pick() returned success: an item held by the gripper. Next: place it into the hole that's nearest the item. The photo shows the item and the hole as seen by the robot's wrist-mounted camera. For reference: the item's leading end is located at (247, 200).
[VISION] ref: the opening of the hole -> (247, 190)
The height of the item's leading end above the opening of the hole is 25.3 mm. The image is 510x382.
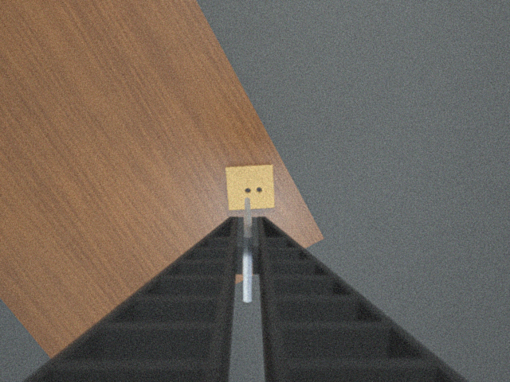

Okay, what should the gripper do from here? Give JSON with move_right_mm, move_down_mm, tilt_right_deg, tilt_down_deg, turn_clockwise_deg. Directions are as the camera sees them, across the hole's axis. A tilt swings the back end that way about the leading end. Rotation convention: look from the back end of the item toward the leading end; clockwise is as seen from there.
{"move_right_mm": 0.2, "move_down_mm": -0.1, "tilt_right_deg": 0, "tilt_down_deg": 2, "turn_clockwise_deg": -4}
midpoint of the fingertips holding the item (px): (247, 228)
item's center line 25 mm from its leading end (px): (247, 210)
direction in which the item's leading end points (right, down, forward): [-0.02, -0.19, 0.98]
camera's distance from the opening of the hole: 22.6 cm
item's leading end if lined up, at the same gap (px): (247, 199)
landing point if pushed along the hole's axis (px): (247, 190)
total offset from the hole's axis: 0 mm
